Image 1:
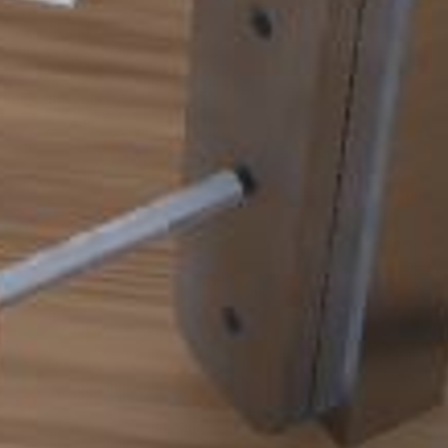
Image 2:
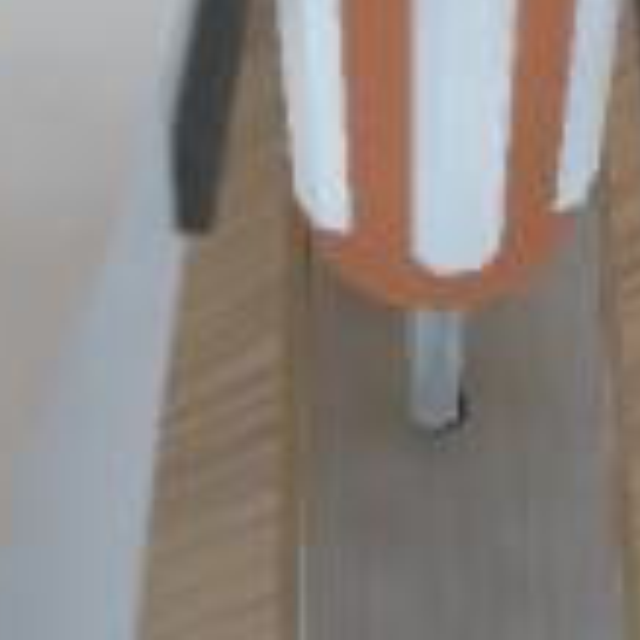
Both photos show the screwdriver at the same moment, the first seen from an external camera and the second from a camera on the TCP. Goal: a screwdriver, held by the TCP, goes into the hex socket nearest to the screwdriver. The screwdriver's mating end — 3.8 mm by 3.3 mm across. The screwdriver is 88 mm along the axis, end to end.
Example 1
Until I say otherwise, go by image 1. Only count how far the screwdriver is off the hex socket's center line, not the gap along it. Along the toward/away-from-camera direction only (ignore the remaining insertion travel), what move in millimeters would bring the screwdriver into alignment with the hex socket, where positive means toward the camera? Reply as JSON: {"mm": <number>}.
{"mm": -0.9}

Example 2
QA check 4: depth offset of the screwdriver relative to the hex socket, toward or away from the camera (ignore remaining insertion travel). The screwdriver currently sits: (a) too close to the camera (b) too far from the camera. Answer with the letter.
a

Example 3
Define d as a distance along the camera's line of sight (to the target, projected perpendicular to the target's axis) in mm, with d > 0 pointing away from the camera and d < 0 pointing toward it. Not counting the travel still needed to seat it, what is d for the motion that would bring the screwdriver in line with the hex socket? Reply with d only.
0.9
